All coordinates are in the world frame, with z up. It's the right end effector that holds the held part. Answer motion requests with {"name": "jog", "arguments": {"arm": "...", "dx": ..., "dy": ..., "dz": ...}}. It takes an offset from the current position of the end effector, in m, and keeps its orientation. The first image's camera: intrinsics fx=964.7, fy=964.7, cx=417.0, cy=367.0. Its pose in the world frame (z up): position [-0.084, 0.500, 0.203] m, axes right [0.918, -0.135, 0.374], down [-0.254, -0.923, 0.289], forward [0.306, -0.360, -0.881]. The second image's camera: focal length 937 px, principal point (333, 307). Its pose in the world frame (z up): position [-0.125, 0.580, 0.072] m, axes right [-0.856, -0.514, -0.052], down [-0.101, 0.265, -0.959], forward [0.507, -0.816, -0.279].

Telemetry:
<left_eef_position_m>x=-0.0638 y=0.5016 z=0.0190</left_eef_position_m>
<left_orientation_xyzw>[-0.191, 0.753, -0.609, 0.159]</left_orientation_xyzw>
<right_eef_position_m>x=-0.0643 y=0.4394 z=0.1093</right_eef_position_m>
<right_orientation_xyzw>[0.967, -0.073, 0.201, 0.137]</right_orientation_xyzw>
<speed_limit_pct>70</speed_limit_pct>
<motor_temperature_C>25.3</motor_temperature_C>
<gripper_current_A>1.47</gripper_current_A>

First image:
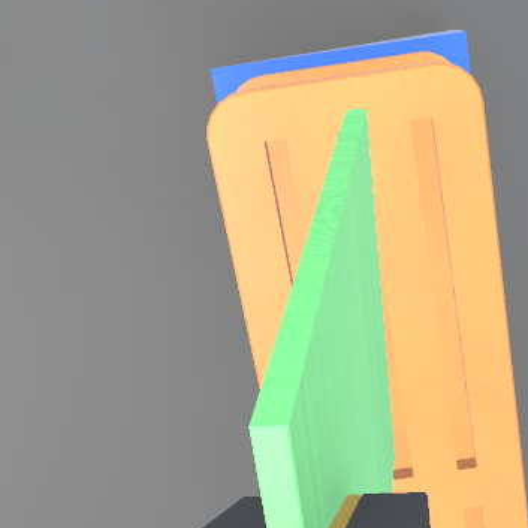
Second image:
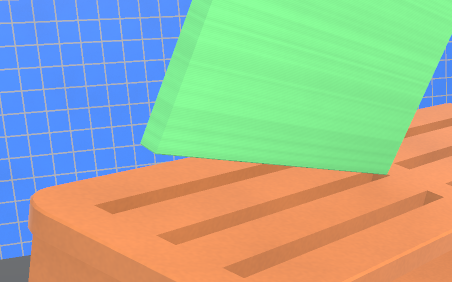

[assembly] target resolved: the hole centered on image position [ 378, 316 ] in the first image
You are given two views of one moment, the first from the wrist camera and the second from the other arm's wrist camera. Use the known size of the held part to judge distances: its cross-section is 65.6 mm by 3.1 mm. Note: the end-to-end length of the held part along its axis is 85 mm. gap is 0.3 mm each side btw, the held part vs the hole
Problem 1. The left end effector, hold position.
{"name": "jog", "arguments": {"arm": "left", "dx": 0.0000, "dy": 0.0000, "dz": 0.0000}}

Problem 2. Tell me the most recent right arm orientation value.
[0.967, -0.073, 0.201, 0.137]
